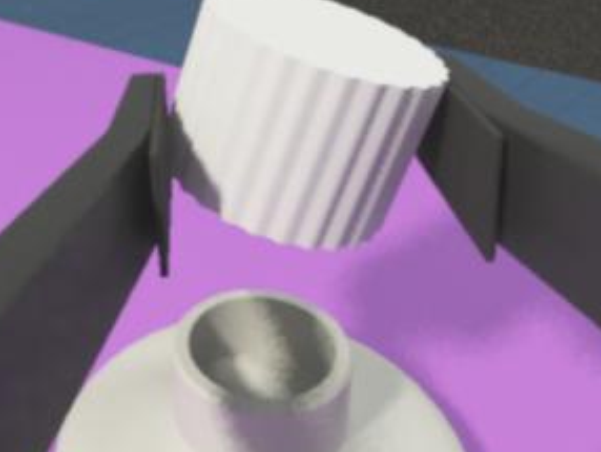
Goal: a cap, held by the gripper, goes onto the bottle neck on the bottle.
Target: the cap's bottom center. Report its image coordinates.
[270, 175]
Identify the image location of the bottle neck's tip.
[261, 343]
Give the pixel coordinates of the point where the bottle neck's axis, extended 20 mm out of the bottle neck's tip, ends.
[263, 255]
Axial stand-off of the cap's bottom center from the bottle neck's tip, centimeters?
3.54 cm
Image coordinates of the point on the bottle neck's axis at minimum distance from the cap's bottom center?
[265, 182]
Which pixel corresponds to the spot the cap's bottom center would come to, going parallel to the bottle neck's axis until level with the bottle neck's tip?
[266, 334]
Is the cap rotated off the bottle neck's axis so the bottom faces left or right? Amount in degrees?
Left, 16.7 degrees
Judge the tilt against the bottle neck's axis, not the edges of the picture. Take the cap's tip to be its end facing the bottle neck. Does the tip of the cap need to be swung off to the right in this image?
Yes.
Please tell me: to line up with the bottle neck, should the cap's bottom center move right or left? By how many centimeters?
Left, 0.09 cm
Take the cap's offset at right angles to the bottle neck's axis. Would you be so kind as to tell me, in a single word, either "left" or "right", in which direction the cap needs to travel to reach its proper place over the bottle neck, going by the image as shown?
left
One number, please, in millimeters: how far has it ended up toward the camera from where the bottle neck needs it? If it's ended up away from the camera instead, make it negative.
-2.8 mm
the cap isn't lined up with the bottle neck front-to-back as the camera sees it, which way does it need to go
forward, toward the camera
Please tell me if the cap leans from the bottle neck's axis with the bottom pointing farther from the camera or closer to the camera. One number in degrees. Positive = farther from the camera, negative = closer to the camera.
0.1
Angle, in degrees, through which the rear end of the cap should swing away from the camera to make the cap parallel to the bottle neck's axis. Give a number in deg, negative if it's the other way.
0.1
